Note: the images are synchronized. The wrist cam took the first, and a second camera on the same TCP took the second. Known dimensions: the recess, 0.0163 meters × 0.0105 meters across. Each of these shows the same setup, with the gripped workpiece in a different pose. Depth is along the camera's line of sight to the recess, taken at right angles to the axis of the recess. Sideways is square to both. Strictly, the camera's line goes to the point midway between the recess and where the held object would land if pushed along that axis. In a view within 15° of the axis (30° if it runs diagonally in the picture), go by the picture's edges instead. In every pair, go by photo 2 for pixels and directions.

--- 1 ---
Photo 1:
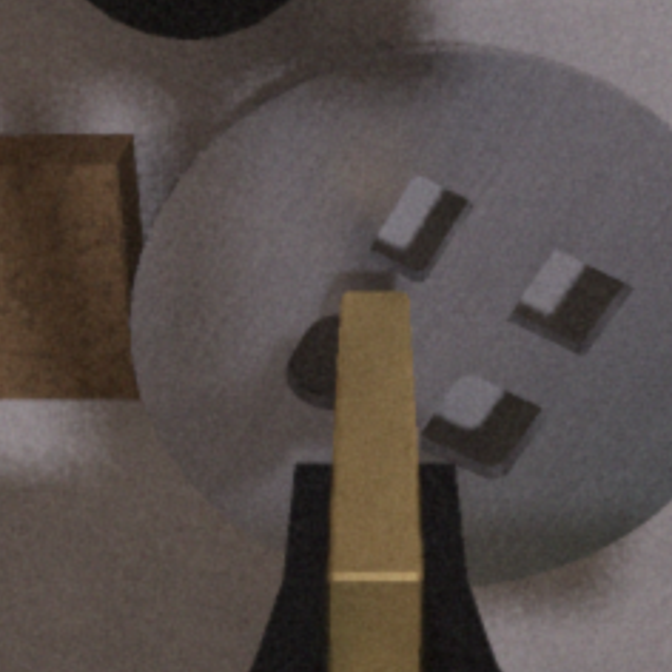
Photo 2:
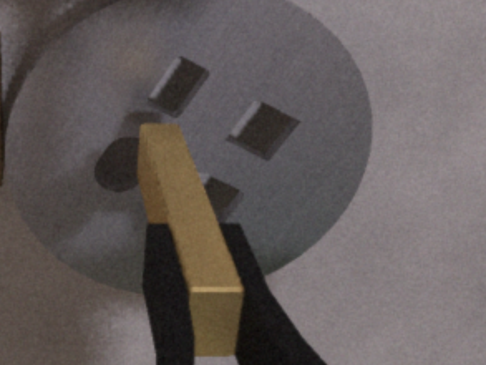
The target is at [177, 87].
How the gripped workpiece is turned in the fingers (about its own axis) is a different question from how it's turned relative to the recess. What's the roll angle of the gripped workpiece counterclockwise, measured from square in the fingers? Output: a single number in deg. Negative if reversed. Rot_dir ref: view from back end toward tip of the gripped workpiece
0
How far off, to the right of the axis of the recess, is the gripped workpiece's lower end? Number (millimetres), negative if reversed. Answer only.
-10.3
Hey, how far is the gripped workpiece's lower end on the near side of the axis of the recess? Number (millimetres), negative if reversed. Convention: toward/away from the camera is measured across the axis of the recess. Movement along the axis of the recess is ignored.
-7.7
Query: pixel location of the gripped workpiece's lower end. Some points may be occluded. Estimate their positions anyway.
[157, 149]

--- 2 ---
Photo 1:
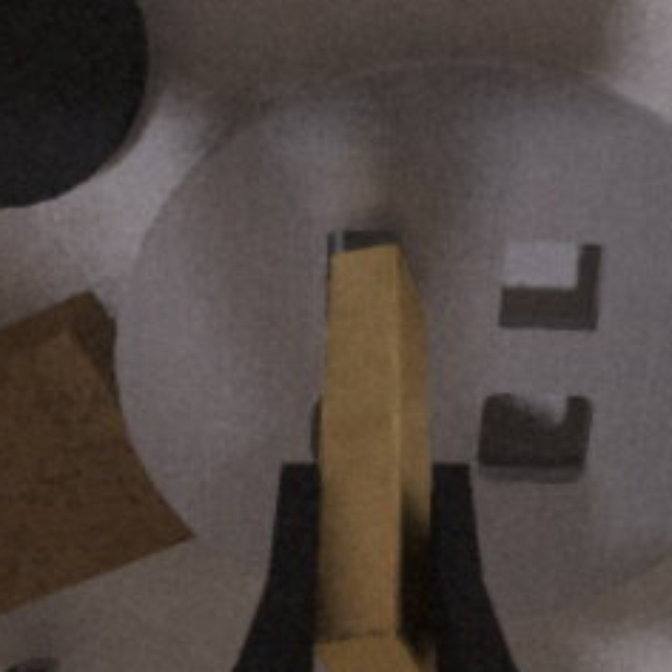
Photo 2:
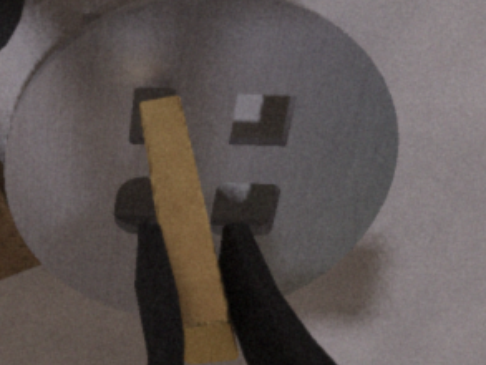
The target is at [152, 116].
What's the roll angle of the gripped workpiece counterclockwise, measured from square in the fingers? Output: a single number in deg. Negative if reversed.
16
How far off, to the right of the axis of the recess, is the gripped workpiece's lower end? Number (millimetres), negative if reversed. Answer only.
2.5
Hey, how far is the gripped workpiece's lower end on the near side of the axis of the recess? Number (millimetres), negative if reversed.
0.2
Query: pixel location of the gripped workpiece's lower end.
[163, 118]

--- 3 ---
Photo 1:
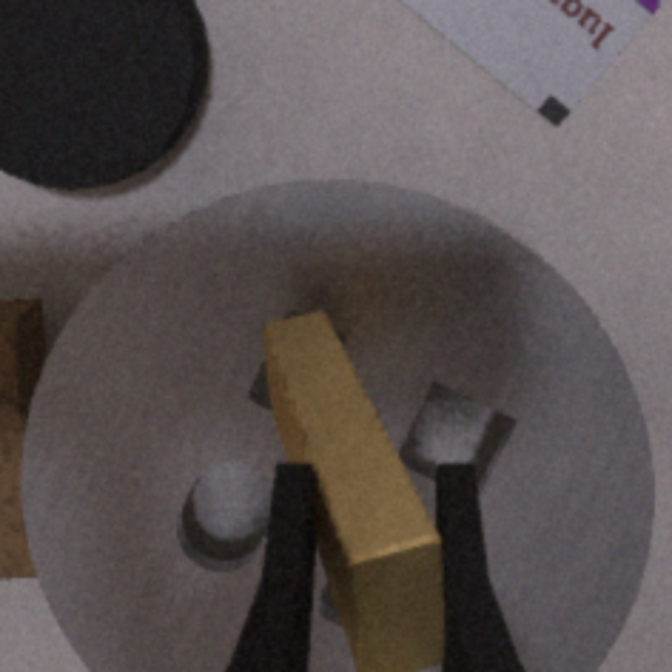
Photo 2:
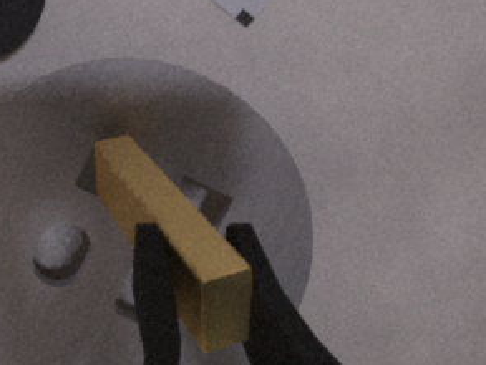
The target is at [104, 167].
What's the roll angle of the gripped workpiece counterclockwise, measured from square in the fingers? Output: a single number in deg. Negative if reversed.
5
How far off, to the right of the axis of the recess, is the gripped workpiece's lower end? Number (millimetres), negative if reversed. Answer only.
2.4
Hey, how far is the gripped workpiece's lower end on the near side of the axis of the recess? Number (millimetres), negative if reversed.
3.9
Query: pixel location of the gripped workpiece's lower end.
[113, 165]
